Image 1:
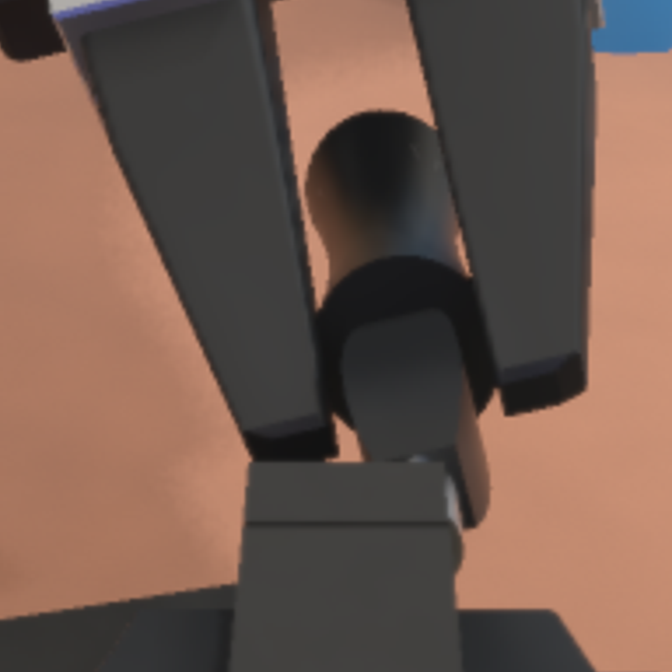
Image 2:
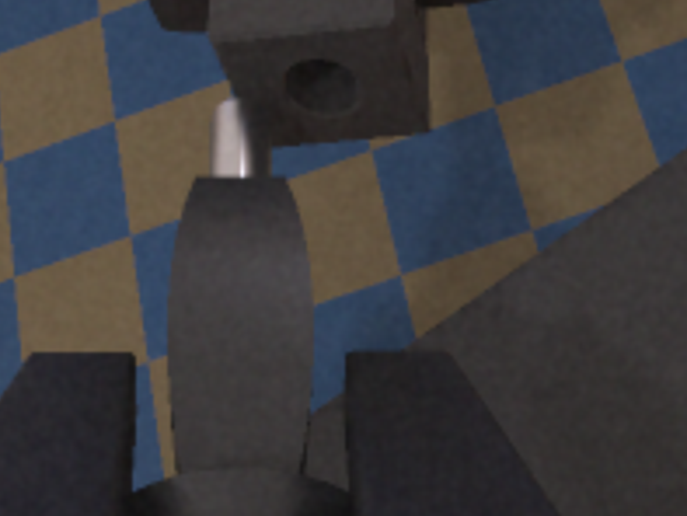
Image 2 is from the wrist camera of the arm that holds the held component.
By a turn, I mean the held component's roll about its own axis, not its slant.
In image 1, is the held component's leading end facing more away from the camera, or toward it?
toward

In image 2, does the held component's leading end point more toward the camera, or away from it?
away
